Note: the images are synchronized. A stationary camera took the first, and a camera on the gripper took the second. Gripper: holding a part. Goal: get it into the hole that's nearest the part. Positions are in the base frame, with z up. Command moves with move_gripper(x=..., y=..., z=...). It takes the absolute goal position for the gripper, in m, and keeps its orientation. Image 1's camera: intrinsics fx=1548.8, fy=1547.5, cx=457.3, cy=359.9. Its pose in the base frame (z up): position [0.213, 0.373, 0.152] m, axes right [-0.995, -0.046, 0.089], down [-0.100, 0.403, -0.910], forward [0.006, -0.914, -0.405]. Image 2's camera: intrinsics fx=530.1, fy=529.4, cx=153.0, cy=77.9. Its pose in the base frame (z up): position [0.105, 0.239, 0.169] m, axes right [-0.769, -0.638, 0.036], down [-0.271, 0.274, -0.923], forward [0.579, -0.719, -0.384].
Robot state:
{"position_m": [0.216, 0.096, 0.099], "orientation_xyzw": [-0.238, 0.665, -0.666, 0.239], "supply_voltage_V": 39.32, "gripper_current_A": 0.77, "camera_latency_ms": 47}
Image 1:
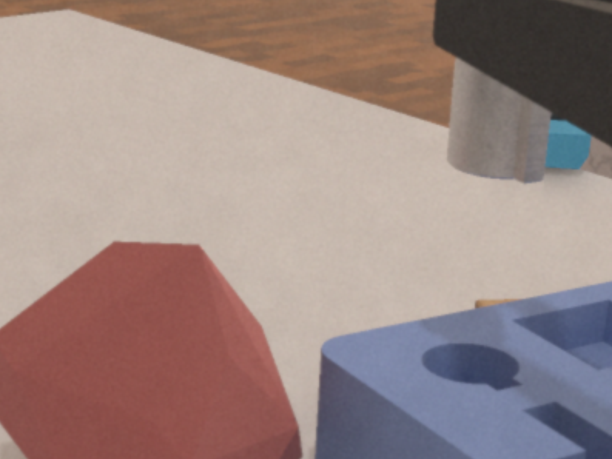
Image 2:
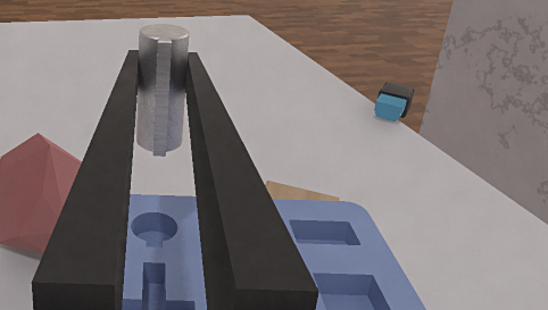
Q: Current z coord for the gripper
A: 0.099 m

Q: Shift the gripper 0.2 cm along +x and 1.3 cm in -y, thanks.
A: move_gripper(x=0.218, y=0.083, z=0.099)
